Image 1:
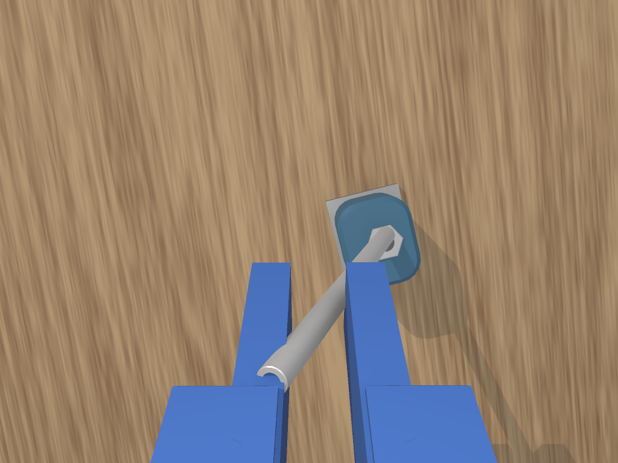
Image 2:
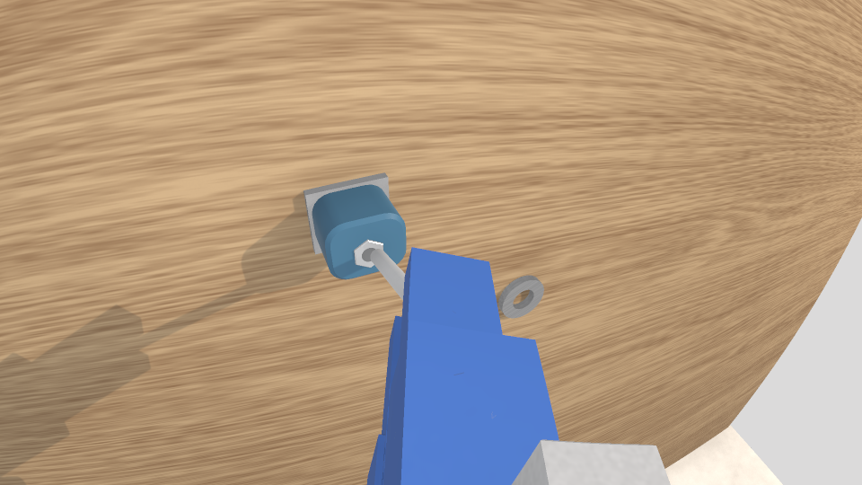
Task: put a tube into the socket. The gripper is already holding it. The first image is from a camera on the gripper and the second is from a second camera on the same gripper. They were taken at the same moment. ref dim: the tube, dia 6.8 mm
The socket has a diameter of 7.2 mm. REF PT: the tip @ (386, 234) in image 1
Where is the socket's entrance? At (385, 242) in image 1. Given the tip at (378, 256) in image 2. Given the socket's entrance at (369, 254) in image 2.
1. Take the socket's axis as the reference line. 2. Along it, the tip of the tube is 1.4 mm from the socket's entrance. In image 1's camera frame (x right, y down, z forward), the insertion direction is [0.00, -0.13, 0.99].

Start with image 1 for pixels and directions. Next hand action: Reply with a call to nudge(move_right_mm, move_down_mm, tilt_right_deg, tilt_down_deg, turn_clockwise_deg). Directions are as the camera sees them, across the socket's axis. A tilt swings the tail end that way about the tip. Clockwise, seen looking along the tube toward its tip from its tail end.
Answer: nudge(-0.1, 3.3, 20, -8, 0)
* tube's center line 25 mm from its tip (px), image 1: (371, 253)
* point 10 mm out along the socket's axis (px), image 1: (389, 246)
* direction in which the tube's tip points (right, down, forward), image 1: [0.33, -0.25, 0.91]
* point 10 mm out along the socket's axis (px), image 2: (377, 268)
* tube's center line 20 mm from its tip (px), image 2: (389, 270)
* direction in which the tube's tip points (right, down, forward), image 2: [-0.33, -0.24, 0.92]
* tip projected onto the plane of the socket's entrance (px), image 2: (377, 254)
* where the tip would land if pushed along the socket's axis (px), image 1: (385, 234)

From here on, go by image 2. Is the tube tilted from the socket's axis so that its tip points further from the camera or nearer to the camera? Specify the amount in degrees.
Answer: 21° further

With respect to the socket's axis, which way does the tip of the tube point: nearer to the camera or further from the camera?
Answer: further
